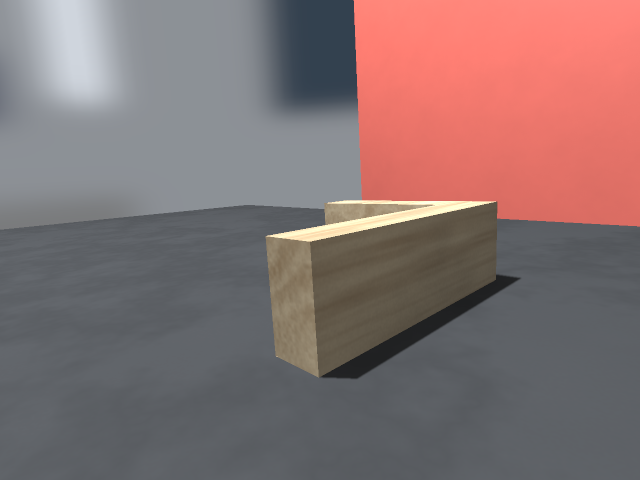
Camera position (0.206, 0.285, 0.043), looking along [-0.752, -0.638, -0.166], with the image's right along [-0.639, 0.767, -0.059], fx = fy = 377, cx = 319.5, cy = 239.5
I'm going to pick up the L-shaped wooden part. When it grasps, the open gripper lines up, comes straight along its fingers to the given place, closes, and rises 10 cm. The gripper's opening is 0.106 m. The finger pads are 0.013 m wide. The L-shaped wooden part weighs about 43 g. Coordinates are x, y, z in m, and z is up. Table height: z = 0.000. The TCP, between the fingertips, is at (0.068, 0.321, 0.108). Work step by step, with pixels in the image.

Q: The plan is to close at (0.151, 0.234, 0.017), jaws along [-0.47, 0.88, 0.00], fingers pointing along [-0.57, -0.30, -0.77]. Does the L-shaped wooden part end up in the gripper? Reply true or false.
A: Open fingertips: (90, 302) and (600, 309)
Their height above the table: 0.017 m
Way in: clear.
The fingers overlap it by 0.005 m from their tips.
They only catch its edge, so the first finger pushes it aside.
Answer: false
